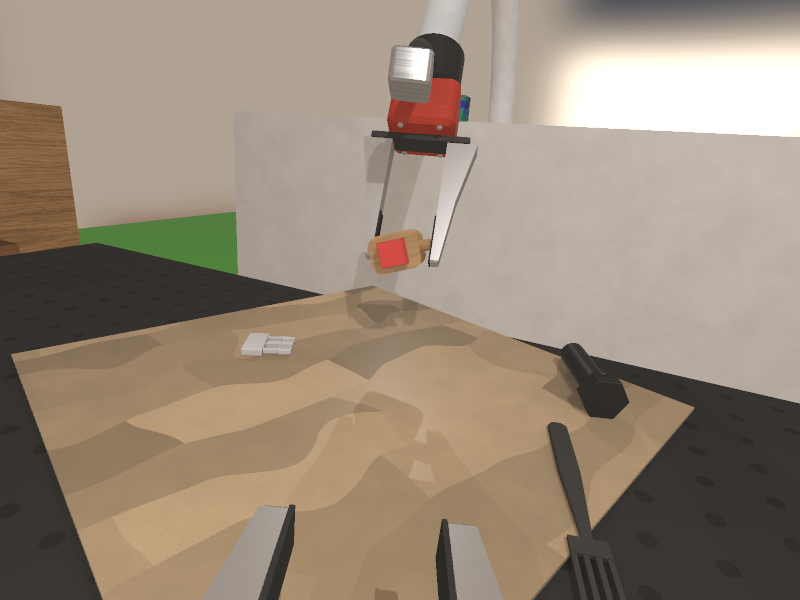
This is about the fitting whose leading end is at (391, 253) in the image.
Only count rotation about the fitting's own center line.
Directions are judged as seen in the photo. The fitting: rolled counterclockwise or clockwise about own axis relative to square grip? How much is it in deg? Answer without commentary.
18 deg counterclockwise
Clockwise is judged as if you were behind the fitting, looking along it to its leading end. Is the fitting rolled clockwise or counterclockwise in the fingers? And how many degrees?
18 deg clockwise
